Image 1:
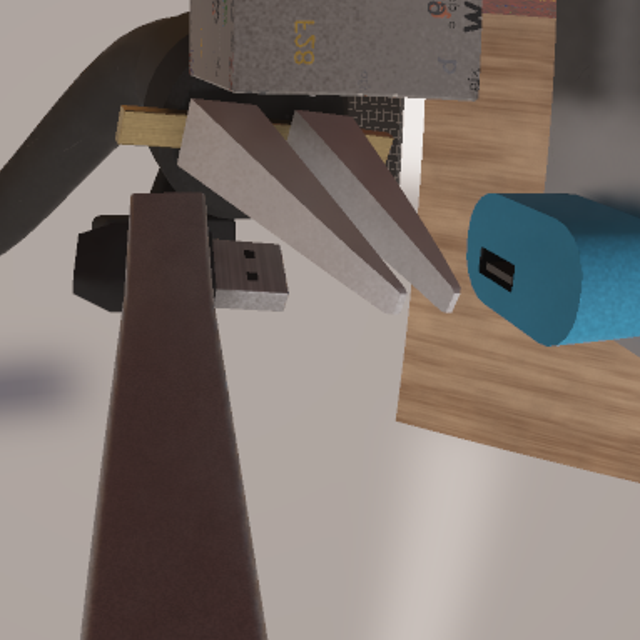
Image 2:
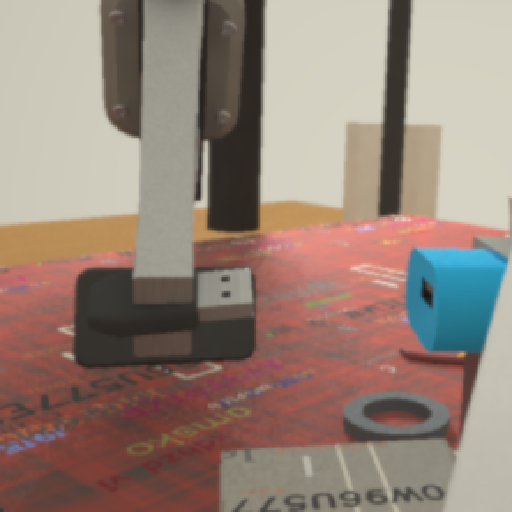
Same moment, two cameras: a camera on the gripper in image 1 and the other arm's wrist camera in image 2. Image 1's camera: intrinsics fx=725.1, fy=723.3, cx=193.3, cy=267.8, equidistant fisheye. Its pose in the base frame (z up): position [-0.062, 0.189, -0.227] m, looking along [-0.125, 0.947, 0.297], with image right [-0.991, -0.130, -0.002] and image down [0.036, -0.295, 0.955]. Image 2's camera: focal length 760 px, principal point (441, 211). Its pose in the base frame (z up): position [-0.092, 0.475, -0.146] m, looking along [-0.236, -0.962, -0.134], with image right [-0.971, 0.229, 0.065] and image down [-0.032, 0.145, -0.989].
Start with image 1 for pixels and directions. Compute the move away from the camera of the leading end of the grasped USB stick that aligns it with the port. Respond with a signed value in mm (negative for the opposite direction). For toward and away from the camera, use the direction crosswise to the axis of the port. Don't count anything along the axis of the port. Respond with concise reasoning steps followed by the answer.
Image 1: tip at (282, 277), port at (496, 268)
Image 2: tip at (252, 291), port at (427, 292)
Let g be the gap along the axis, d the offset away from image 1's camera, and s the offset downward in image 1
s ≈ -0.1 mm
In image 1 it looks 35.2 mm out along the axis: 0.86 g + 0.52 d = 35.2
In image 2 it looks 40.0 mm out along the axis: 0.98 g - 0.22 d + 0.02 s = 40.0
Solving: g = 40.8 mm, d = 0.1 mm
Answer: -0.1
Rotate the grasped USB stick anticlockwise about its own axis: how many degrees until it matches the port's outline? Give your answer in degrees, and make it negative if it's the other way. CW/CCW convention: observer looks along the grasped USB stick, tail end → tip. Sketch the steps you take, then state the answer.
Across its tip, its midline runs from (279, 286) to (284, 267)
Matched to the port, that would run from (280, 290) to (283, 264)
So it's rolled about 27° clockwise
Answer: +27
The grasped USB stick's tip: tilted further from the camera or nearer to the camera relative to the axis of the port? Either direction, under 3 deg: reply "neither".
neither
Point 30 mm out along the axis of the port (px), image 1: (344, 275)
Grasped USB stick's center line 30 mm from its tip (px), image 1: (100, 265)
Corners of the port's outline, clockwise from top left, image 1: (481, 246), (515, 265), (511, 293), (478, 272)
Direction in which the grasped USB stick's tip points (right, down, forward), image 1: [0.99, 0.07, 0.11]
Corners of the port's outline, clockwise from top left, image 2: (422, 276), (433, 288), (432, 310), (421, 296)
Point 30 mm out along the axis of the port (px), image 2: (301, 291)
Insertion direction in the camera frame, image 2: [0.97, 0.03, 0.24]
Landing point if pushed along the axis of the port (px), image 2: (427, 293)
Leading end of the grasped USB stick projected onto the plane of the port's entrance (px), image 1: (495, 268)
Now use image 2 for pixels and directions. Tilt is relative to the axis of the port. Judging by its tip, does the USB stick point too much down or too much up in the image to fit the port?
up
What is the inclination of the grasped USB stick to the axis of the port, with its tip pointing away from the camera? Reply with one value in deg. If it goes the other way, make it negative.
+1
